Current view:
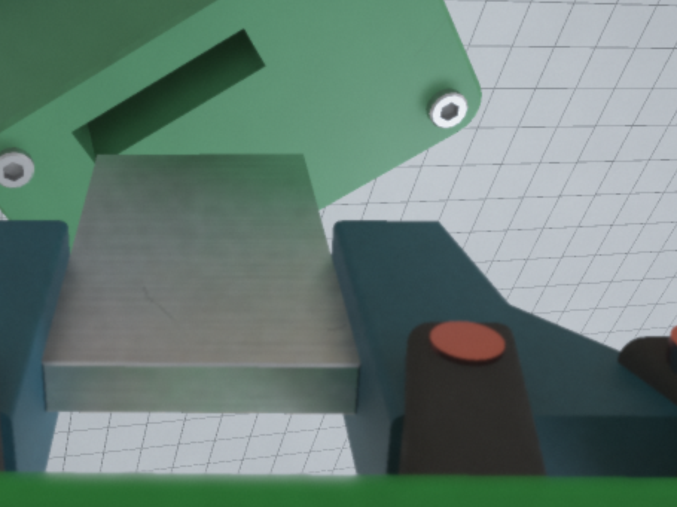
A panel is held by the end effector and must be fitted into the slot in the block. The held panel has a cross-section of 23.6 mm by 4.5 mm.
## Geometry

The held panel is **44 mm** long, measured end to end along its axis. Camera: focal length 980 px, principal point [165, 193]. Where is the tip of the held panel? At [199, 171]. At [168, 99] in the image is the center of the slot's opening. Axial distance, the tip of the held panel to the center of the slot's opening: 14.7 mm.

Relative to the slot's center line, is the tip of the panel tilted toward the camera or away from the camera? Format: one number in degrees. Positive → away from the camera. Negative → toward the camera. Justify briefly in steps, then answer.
Tip at [199, 171]
30 mm back along its center line: [200, 299]
If it were straight, that would be at [265, 342]
The difference has a component of 55.5 px toward the camera
At about 8.45 px/mm, that's 55.5 / 8.45 = 6.6 mm
Its rear end leans asin(6.6 / 30) = 13° that way, so its tip points away from the camera
=> 13
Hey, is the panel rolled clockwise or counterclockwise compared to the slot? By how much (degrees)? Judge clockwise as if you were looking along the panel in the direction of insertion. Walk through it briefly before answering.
Across its tip, its midline runs from [98, 171] to [302, 171]
Matched to the slot, that would run from [113, 217] to [290, 123]
So it's rolled about 30° clockwise
=> Clockwise, 30°
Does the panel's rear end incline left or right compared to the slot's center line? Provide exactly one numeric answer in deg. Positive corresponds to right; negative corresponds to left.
-8
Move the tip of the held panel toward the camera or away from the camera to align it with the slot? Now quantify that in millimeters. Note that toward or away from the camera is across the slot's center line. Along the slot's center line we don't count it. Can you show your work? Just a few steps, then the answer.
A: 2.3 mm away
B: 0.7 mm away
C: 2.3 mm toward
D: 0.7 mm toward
Tip at [199, 171], slot at [168, 99]
Gap along the axis ≈ 14.7 mm
Pushed straight in, it lands at [177, 112]
Its miss has a component of 15.6 px away from the camera
Scale that way ≈ 6.88 px/mm
Offset = 15.6 / 6.88 = 2.3 mm
=> C
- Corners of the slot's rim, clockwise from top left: [71, 132], [243, 28], [266, 66], [97, 166]
